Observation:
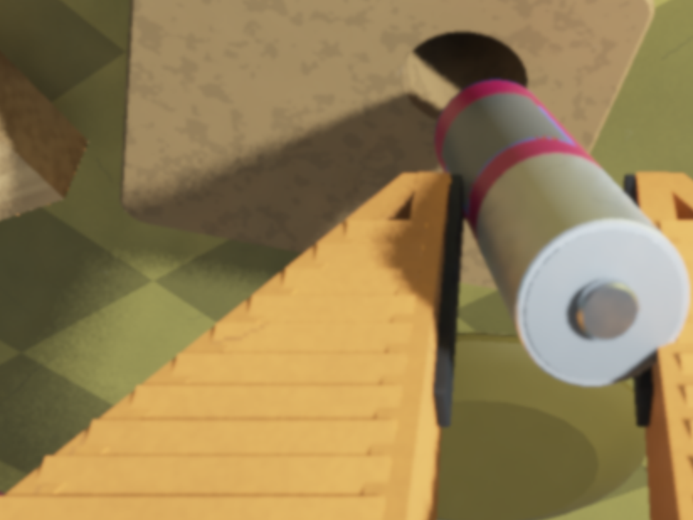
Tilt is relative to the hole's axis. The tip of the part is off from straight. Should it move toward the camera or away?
toward
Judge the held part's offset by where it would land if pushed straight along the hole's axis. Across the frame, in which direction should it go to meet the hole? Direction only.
left
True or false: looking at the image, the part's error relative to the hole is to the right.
True
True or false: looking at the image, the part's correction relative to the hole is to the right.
False
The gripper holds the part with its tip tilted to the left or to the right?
The tip is tilted to the left.
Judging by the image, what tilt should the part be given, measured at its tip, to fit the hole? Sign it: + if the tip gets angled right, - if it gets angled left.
10°
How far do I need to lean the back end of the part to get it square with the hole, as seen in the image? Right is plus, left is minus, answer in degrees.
-10°
